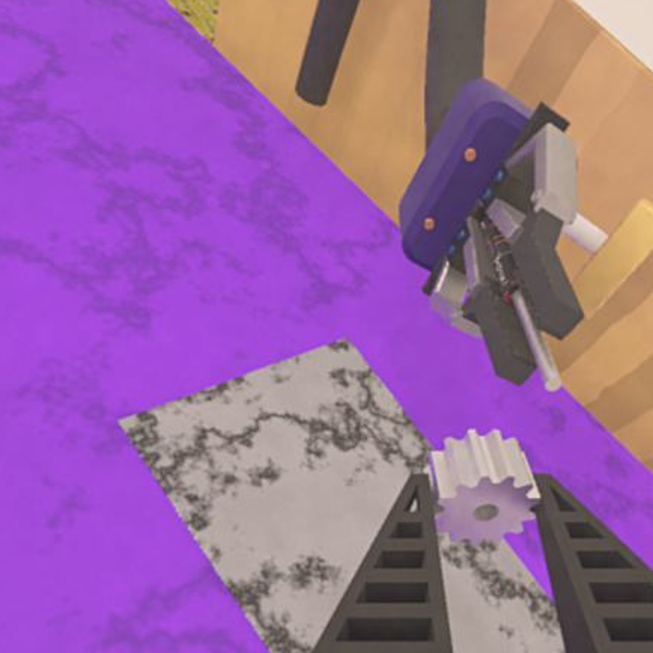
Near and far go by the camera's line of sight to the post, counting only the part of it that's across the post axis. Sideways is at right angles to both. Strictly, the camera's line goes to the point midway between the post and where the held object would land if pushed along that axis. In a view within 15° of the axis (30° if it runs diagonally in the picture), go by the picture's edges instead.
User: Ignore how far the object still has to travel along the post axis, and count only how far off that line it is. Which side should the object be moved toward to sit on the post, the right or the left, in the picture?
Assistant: right
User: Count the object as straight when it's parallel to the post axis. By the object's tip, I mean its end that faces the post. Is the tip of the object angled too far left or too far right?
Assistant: Too far left
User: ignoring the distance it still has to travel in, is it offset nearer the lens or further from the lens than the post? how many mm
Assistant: nearer the lens, 13.4 mm
